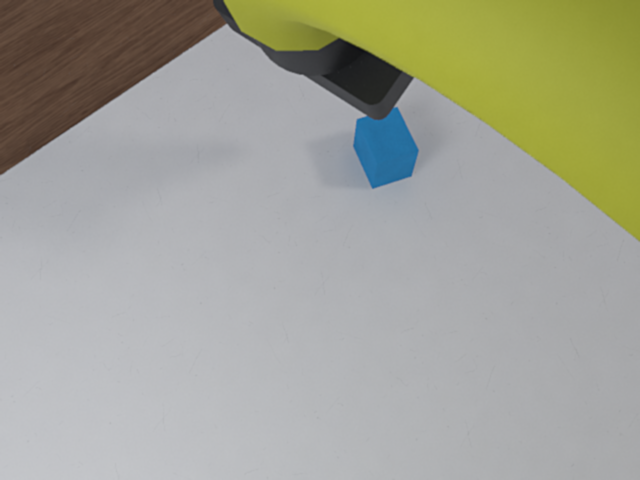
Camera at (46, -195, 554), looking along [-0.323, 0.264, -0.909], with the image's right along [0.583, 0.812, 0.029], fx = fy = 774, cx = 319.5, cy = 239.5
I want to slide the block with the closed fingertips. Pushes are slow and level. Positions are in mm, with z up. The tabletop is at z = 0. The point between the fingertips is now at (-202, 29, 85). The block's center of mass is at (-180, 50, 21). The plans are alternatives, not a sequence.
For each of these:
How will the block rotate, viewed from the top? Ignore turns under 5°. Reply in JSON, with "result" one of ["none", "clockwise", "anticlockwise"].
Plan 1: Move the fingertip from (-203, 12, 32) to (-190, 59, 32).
{"result": "clockwise"}
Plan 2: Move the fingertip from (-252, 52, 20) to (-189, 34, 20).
{"result": "anticlockwise"}
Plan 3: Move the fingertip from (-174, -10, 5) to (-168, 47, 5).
{"result": "anticlockwise"}
